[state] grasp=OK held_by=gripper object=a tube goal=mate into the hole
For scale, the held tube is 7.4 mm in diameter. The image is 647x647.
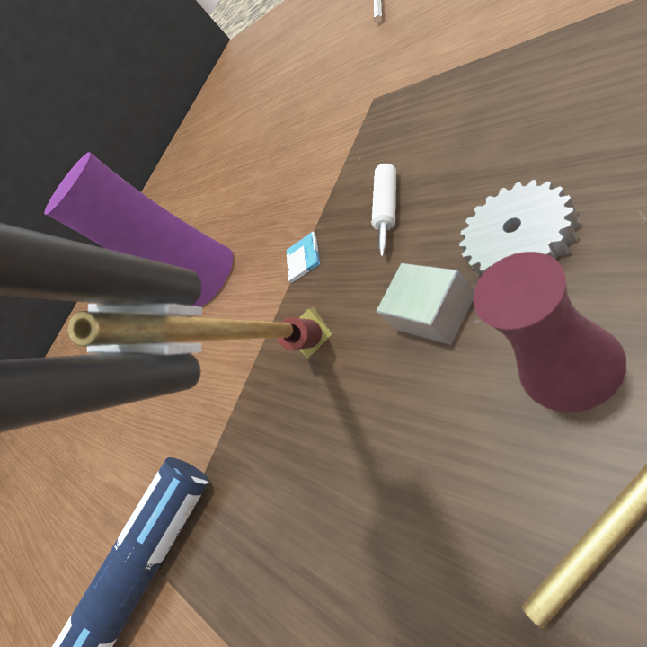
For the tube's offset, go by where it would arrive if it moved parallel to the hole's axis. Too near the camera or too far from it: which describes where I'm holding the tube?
Too far from it.
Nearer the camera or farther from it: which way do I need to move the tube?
Nearer the camera.
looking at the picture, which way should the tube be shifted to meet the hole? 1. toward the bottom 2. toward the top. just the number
1
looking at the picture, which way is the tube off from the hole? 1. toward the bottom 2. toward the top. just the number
2
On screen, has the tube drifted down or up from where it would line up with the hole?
Up
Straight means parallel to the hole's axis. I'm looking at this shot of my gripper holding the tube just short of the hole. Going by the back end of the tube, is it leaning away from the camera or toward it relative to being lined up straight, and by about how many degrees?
Toward the camera, 2°
